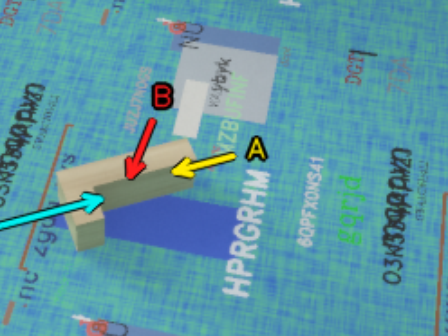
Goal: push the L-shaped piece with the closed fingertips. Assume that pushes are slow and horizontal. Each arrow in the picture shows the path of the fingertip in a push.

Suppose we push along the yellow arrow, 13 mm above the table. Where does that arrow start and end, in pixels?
From [233, 156] to [175, 171]

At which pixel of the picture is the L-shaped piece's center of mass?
[117, 188]

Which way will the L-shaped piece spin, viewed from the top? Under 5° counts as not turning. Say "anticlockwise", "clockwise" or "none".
none
